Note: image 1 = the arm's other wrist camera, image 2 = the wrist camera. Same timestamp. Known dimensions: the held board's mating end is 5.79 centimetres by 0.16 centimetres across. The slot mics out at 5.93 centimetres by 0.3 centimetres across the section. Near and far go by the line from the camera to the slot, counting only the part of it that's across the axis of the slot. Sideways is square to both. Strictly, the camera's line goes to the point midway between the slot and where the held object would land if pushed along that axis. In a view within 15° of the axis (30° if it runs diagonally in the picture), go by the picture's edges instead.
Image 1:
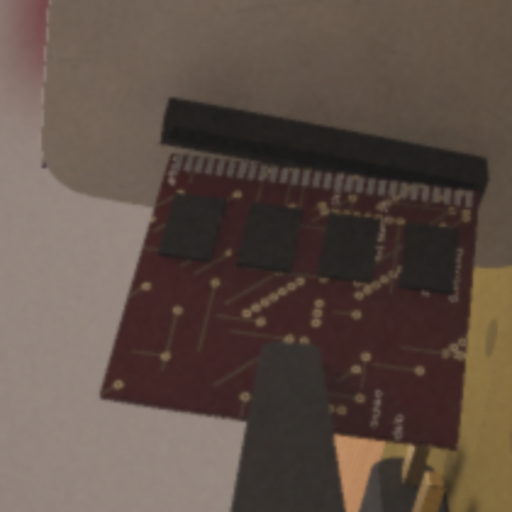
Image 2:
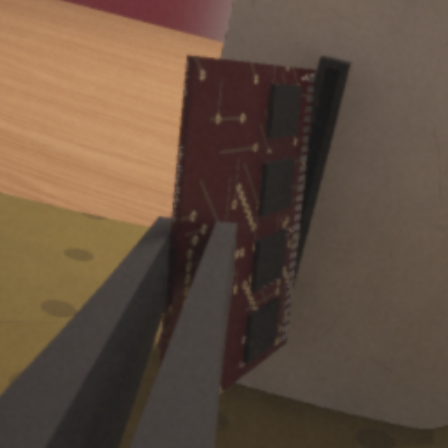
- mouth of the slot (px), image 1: (325, 161)
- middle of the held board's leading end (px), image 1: (323, 173)
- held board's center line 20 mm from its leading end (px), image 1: (306, 261)
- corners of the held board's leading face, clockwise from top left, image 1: (175, 153), (475, 190), (474, 196), (176, 158)
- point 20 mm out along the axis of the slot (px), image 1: (320, 228)
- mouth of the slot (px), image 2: (299, 205)
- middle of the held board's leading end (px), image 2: (298, 210)
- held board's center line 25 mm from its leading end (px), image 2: (248, 228)
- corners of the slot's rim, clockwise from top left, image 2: (325, 67), (340, 70), (273, 330), (260, 326)
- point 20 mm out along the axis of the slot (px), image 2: (286, 232)
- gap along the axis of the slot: 0.45 cm
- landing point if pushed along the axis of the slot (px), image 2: (300, 204)
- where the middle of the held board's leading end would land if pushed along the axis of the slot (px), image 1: (324, 159)
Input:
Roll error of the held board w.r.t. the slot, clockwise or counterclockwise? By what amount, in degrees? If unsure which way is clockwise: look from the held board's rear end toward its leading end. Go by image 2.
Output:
9° counterclockwise
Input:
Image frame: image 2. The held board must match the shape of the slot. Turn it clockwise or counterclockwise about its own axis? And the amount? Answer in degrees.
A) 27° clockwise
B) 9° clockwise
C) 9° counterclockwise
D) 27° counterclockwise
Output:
B
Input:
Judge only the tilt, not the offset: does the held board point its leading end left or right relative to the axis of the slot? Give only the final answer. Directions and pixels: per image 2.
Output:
right
